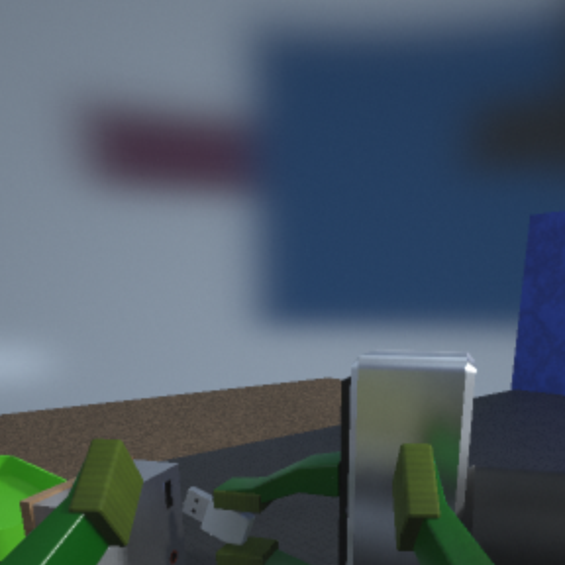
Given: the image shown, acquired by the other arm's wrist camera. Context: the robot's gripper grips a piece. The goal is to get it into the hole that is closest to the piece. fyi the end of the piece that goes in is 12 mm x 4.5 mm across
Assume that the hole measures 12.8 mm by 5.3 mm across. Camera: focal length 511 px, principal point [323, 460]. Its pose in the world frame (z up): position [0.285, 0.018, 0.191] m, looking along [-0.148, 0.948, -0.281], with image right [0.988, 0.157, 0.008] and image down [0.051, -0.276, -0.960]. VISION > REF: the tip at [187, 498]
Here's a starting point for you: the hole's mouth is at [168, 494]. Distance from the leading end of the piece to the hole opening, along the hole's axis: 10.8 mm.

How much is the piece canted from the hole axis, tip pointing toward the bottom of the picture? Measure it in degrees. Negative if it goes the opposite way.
-21
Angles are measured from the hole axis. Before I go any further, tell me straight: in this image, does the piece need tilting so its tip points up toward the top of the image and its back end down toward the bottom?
No
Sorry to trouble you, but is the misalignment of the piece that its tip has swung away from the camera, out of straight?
No
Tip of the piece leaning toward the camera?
Yes
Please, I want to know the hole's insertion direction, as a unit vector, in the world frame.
[-0.99, 0.10, 0.00]
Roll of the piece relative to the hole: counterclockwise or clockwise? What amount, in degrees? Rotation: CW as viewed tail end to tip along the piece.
Can't tell exactly from this view: probably between 15° clockwise and 18° counterclockwise. I'd look again from closer, or from another side.
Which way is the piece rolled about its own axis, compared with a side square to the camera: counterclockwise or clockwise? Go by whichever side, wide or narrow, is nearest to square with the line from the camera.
Counterclockwise
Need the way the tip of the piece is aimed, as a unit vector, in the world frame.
[-0.92, 0.15, 0.36]
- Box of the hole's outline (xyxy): [164, 479, 172, 509]
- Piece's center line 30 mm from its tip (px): [244, 529]
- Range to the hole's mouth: 24.4 cm
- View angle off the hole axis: 60°
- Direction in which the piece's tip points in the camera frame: [-0.88, -0.43, 0.18]
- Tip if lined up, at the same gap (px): [190, 496]
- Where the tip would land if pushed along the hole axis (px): [165, 496]
